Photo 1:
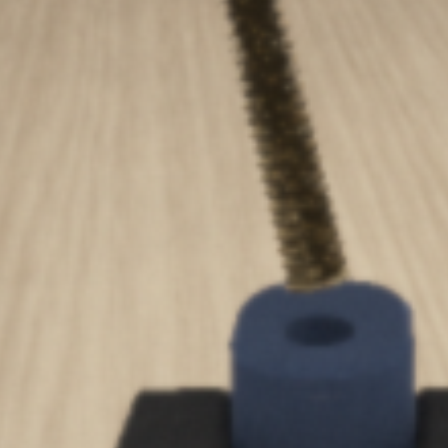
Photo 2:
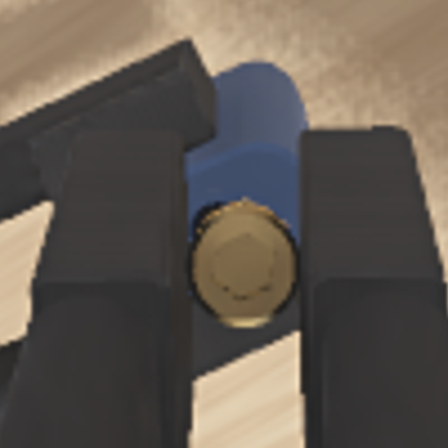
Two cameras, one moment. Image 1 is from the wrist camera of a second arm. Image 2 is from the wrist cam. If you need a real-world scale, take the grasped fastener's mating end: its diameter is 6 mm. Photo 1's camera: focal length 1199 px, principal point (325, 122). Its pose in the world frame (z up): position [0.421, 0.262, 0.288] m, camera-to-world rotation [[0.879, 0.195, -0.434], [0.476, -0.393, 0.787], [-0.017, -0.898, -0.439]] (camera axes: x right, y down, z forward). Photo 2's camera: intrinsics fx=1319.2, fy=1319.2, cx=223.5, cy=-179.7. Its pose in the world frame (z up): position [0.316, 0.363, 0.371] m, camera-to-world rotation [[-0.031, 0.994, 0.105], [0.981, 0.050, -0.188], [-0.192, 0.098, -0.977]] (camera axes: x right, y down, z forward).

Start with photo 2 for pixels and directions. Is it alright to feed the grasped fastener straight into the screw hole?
Not yet. Tilt the grasped fastener's tail end 14 degrees away from the viewer, pivoting on its leading end. Shift the grasped fastener 2.8 mm to the left and 1.5 mm away from the viewer. Then slide it straight in.
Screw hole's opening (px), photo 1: (319, 330)
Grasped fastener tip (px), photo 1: (318, 282)
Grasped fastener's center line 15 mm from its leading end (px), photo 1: (279, 119)
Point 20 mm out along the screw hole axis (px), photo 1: (314, 106)
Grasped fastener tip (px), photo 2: (242, 226)
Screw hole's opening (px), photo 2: (217, 229)
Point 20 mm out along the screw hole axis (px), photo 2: (213, 293)
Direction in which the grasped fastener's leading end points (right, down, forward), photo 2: [0.01, 0.23, 0.97]
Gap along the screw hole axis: 3.2 mm
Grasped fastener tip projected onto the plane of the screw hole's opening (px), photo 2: (242, 217)
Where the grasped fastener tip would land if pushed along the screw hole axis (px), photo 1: (319, 315)
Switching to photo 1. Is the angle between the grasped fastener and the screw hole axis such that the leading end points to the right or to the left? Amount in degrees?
12 degrees right
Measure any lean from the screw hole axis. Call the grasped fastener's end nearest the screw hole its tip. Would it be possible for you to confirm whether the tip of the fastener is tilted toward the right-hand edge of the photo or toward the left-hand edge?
It is tilted toward the right-hand edge.
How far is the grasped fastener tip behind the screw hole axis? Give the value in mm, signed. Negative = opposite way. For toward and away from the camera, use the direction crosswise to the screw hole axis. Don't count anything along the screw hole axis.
+3.2
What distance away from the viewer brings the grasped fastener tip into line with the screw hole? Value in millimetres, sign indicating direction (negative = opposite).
-3.2
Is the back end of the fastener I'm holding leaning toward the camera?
No.
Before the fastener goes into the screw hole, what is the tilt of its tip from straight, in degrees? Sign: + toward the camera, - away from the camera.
+7°
